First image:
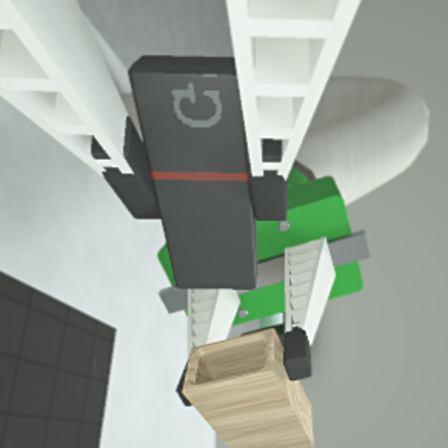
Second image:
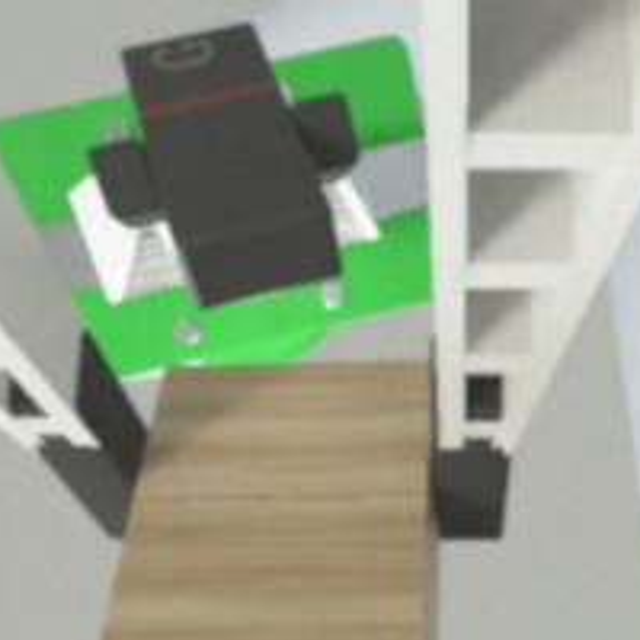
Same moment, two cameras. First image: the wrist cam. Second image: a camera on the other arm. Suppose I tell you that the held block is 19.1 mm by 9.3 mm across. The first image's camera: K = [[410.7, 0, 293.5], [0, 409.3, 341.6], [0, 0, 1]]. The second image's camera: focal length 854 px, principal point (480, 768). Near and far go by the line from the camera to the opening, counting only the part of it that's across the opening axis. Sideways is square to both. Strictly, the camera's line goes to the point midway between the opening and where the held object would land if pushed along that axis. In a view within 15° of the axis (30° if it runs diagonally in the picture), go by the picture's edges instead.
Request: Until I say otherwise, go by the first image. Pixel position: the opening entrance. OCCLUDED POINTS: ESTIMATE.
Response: (228, 358)

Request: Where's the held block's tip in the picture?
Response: (218, 280)

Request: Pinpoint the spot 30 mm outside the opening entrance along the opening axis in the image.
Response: (177, 277)

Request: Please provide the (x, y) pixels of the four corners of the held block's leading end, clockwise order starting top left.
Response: (185, 270), (254, 271), (253, 289), (180, 289)

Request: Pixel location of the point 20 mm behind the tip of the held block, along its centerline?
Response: (208, 203)

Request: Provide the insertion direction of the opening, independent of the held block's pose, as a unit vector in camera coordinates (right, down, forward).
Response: [0.29, 0.66, 0.69]

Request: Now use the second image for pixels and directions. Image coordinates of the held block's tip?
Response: (263, 263)

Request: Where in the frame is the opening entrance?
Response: (314, 427)

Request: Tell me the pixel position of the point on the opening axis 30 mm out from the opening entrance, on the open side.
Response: (335, 255)

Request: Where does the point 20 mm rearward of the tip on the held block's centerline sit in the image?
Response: (230, 170)

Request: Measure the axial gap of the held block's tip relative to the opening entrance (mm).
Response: 24.6 mm

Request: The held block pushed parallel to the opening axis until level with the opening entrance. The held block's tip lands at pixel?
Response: (237, 409)

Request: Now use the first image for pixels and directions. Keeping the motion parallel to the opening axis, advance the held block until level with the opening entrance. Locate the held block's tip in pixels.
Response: (254, 345)

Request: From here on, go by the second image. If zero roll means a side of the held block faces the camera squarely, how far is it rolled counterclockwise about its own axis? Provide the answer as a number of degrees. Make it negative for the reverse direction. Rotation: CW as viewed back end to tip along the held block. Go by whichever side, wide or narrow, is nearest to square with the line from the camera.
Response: 4

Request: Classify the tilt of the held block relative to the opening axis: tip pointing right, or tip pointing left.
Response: Right

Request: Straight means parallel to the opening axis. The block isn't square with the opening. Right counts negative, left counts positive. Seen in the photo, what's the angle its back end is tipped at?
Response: 17°
